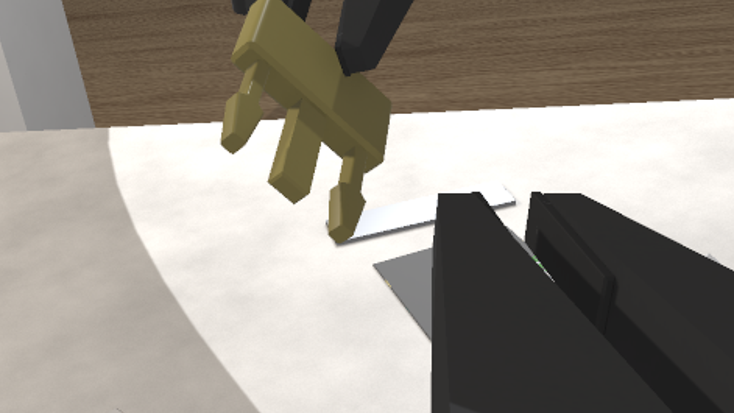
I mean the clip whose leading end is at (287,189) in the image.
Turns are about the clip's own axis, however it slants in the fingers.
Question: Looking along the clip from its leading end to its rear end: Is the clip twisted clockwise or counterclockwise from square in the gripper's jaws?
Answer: Counterclockwise

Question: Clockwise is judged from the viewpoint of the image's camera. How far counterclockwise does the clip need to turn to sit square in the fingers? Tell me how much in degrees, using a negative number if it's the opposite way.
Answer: -28.8
